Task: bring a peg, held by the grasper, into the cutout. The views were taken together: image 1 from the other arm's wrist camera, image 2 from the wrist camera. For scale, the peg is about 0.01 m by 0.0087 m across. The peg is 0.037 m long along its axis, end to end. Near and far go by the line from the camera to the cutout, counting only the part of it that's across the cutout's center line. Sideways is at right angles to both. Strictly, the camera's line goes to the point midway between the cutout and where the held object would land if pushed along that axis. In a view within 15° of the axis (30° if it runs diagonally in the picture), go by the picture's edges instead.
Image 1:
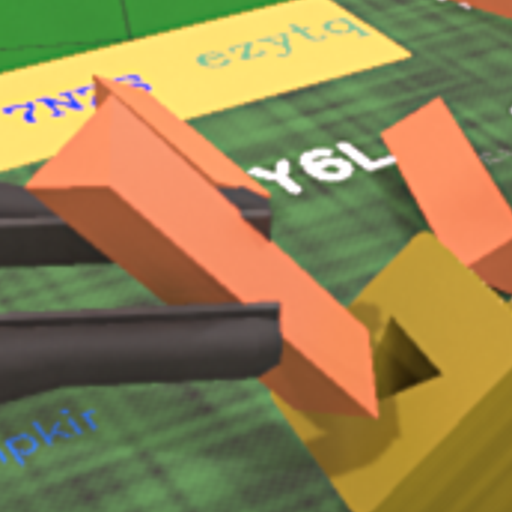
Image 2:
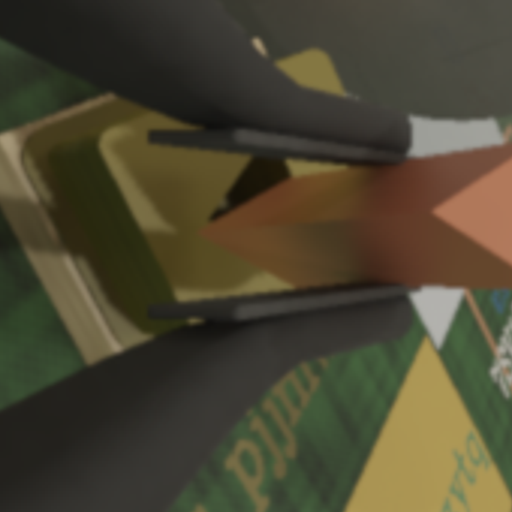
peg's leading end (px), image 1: (346,385)
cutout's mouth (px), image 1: (394,367)
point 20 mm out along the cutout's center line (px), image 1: (267,262)
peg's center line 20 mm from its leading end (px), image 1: (216,272)
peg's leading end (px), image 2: (262,232)
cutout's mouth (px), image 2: (266,192)
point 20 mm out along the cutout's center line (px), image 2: (366,183)
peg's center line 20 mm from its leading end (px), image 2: (374,223)
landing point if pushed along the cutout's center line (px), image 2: (240,233)
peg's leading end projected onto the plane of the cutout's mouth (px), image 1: (377,409)

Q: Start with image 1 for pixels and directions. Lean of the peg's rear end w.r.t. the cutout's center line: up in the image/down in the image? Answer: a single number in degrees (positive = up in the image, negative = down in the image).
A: 2

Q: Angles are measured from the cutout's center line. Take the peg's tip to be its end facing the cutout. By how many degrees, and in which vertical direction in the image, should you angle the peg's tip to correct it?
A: 2° up

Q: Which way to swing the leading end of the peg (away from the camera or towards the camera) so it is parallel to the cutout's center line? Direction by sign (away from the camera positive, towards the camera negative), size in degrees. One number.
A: 0

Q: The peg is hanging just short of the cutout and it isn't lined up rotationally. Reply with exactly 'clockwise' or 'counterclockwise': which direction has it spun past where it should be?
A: clockwise

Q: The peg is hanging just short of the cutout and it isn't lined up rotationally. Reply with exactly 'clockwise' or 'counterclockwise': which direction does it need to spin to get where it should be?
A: counterclockwise

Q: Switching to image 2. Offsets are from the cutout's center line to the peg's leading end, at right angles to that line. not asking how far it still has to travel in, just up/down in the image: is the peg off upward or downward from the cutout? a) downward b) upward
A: a

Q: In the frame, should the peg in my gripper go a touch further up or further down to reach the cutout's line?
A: up
